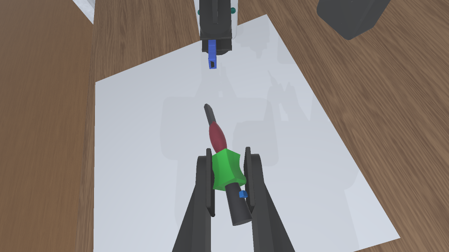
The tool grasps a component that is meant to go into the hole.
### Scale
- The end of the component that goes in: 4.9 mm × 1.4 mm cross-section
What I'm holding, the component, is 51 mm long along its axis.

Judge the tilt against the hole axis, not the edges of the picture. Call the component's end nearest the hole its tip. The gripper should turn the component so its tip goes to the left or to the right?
So the tip goes to the right.
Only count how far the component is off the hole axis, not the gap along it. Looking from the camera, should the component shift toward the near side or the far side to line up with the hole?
Far side
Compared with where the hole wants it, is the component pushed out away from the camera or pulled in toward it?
Pulled in
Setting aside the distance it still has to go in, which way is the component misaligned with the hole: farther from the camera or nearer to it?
Nearer
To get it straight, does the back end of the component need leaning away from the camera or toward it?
Away from the camera
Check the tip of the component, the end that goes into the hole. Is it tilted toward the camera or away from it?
Away from it
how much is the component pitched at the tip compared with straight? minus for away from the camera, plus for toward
-3°
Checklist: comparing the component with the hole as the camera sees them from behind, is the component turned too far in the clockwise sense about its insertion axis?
No
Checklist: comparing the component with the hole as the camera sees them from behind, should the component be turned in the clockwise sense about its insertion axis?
Yes
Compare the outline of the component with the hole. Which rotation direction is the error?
Counterclockwise
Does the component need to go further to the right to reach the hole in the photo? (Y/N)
Y
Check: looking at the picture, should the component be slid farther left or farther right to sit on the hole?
Farther right
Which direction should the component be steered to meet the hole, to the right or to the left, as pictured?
It should be steered to the right.
